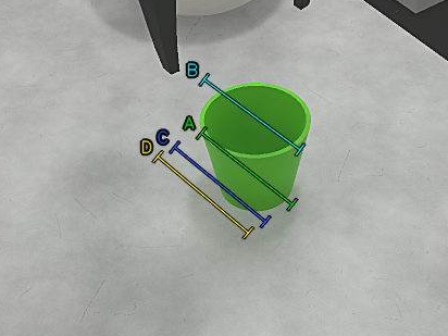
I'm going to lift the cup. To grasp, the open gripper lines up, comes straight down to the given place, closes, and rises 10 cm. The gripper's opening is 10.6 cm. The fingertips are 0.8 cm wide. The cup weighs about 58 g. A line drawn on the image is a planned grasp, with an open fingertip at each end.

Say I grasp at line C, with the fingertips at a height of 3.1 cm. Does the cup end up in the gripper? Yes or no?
No
